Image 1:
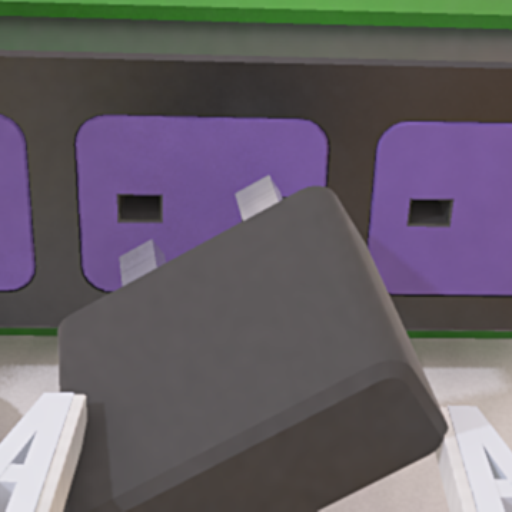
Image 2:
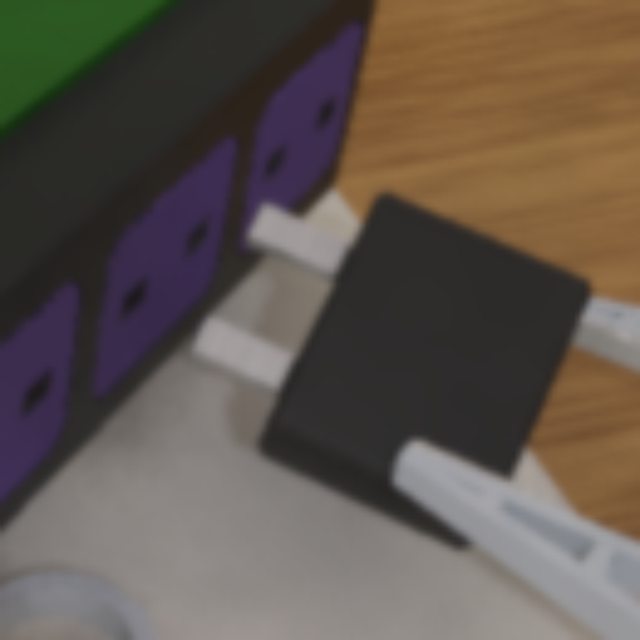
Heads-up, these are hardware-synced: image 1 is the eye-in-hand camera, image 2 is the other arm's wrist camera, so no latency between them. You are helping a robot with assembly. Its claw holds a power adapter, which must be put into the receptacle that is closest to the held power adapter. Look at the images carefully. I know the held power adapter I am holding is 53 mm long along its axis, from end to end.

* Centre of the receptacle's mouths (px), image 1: (202, 209)
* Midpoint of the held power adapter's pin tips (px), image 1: (198, 222)
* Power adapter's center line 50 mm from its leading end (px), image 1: (256, 471)
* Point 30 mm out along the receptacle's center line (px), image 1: (197, 302)
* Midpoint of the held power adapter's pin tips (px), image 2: (225, 278)
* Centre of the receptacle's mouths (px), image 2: (166, 267)
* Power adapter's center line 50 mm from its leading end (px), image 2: (512, 410)
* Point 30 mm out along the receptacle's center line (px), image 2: (327, 338)
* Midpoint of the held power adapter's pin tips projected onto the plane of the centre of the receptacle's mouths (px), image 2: (168, 253)
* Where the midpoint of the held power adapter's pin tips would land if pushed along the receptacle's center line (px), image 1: (200, 193)

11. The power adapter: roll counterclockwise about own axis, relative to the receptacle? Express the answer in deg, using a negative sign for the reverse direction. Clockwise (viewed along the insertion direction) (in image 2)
31

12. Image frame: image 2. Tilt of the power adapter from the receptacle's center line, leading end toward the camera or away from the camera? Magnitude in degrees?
Toward, 13°

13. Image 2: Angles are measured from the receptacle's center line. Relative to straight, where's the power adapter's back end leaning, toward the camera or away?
It's leaning away from the camera.

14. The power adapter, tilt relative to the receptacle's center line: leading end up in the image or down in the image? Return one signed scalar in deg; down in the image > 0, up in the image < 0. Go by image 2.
-1

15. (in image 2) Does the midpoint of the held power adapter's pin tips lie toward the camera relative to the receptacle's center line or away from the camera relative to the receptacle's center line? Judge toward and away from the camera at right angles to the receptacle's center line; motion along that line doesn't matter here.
Toward

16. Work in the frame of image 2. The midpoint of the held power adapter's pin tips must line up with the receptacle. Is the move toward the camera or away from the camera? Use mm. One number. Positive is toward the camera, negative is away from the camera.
-2.2

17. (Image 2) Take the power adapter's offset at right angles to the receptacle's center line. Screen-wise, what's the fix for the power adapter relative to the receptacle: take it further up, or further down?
Take it further down on the screen.

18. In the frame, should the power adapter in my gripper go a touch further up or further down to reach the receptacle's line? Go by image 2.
down

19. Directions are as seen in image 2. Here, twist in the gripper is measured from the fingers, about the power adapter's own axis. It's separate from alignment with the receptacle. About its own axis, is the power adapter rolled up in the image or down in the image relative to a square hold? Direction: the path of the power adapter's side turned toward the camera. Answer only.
Down

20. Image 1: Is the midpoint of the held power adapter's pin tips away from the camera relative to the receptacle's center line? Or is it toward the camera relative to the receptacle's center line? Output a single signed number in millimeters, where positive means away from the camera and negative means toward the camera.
-3.1

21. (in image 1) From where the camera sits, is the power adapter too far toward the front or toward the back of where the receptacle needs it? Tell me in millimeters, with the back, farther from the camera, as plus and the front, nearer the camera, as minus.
-3.1 mm
